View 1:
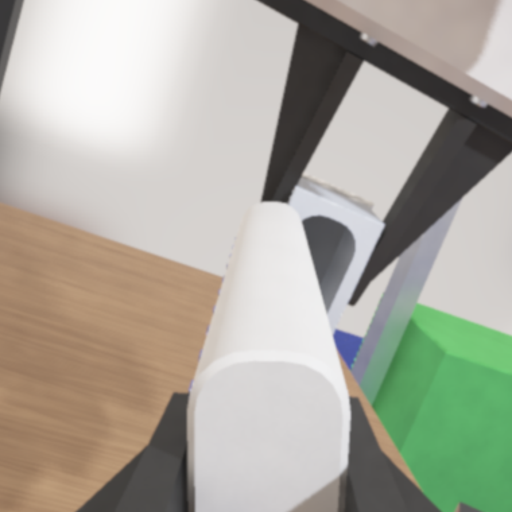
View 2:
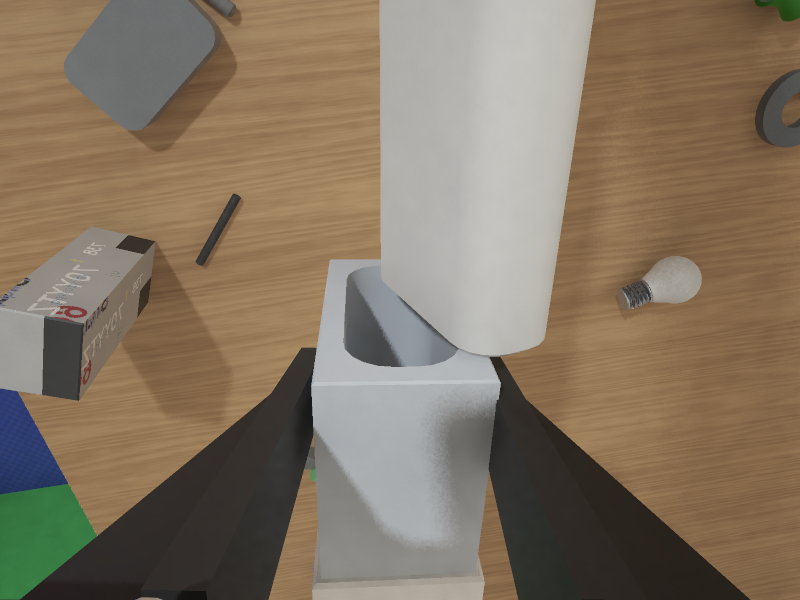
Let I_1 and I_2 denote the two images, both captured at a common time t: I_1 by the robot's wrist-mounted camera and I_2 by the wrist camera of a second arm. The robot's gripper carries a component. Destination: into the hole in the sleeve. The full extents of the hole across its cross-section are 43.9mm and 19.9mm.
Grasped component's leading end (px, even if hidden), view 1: (269, 272)
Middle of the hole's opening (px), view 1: (304, 286)
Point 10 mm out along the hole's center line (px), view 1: (305, 294)
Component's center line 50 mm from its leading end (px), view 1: (269, 318)
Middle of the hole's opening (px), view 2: (396, 306)
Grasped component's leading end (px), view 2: (453, 304)
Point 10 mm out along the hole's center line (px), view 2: (397, 258)
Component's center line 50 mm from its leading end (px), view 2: (471, 14)
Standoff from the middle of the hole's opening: 0 mm
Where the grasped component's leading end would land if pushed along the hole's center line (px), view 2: (453, 306)
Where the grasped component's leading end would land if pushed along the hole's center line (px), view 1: (270, 271)
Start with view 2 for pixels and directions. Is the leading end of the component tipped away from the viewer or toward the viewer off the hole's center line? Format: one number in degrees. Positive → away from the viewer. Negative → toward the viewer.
1
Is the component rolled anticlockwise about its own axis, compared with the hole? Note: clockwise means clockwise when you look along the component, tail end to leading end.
Yes
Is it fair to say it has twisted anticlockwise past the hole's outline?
Yes
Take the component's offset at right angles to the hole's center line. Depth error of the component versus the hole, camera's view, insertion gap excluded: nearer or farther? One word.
farther
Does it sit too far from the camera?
Yes.
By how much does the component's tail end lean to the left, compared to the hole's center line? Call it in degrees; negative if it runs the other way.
1
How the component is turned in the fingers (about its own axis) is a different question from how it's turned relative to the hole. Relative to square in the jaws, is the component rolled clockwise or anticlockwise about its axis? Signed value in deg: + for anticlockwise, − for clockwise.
0
